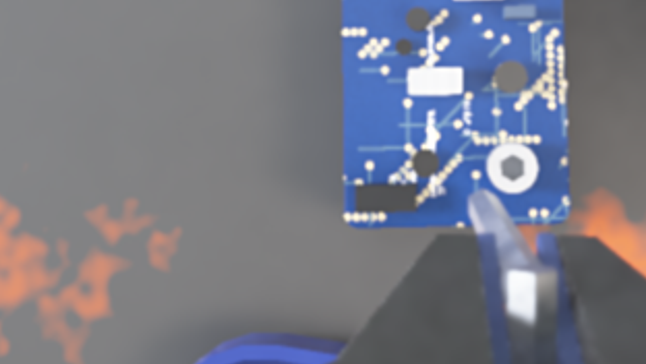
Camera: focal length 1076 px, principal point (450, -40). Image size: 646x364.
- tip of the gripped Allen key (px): (482, 204)
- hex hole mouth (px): (512, 167)
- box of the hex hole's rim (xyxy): [500, 154, 525, 181]
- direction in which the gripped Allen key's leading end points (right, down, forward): [-0.03, 0.11, 0.99]
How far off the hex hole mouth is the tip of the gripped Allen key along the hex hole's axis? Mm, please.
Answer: Hard to tell when looking along the axis: probably 20 to 40 mm. A look from the side would settle it.
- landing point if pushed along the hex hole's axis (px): (477, 187)
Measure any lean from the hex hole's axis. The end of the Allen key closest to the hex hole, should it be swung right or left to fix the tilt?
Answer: It should be swung right.
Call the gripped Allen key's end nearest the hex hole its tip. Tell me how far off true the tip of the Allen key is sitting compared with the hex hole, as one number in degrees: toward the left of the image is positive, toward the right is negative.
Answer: 1.8°
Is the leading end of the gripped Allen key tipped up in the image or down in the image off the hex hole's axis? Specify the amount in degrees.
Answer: up, 0.9°
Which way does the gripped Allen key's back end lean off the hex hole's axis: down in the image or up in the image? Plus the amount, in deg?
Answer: down, 0.9°
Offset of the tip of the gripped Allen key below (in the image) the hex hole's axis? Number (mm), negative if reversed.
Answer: +3.4
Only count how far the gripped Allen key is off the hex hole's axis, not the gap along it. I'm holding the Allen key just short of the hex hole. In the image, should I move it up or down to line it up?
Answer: up
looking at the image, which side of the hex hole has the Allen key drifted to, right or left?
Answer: left
